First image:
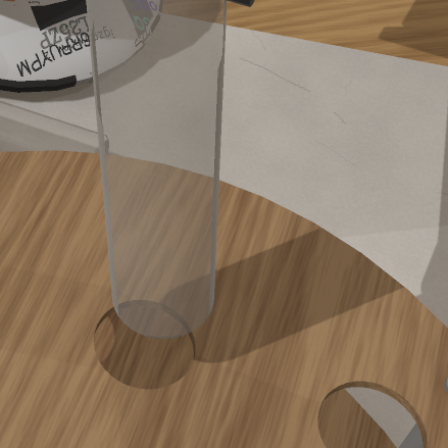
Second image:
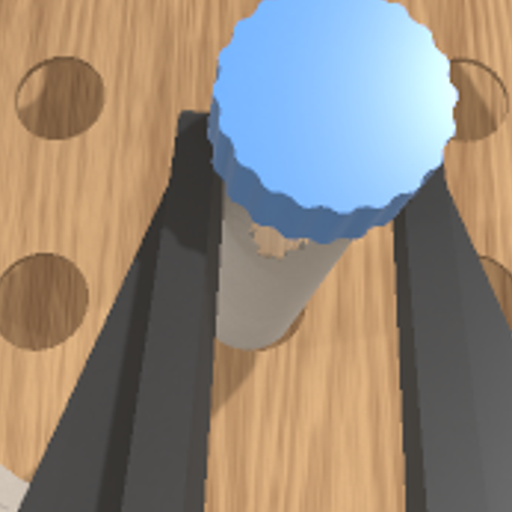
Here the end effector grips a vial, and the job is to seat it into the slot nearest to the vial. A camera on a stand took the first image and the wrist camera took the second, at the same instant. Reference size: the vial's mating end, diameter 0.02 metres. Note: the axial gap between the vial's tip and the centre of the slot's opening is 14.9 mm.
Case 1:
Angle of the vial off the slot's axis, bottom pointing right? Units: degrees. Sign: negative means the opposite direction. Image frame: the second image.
-8
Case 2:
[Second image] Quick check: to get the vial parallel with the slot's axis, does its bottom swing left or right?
Right
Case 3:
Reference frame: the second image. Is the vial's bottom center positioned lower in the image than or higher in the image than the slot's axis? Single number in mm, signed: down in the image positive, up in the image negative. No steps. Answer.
2
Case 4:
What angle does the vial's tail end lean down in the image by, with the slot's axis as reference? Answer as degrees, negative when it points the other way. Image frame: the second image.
-1
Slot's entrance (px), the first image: (144, 343)
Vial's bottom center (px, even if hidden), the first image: (162, 298)
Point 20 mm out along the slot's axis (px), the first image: (155, 291)
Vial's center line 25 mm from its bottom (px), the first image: (161, 219)
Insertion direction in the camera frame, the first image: [-0.02, 0.63, 0.77]
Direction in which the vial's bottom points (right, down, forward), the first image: [0.12, 0.66, 0.74]
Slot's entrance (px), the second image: (257, 301)
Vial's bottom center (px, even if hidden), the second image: (247, 300)
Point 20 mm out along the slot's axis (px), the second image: (253, 283)
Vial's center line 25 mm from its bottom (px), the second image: (259, 273)
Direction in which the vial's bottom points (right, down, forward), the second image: [-0.15, 0.36, 0.92]
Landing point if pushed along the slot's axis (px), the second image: (251, 312)
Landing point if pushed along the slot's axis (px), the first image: (154, 336)
